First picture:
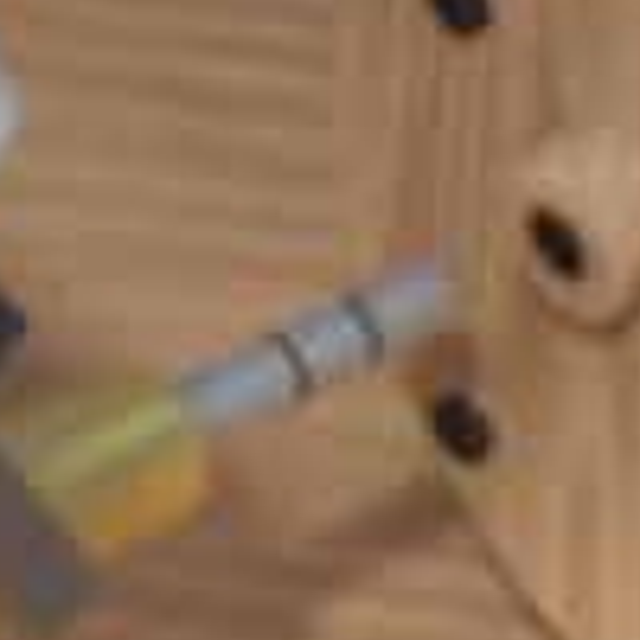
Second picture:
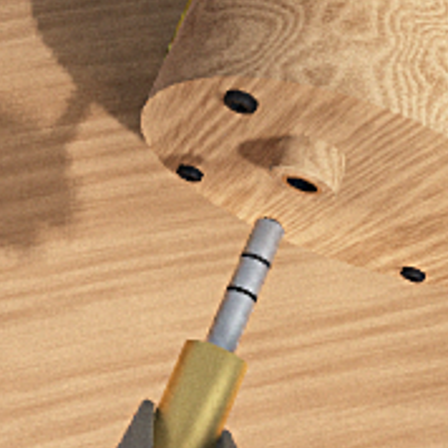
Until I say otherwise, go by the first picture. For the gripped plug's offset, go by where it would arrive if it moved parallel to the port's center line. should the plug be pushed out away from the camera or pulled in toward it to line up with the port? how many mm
pulled in toward the camera, 2 mm
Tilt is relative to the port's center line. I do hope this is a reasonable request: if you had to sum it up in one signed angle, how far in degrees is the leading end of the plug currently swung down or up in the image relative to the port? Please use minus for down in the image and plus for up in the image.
-6.2°
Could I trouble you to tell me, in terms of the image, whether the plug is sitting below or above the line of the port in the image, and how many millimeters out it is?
Above, 3 mm
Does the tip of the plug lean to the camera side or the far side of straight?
It leans to the far side, by 3.3°.
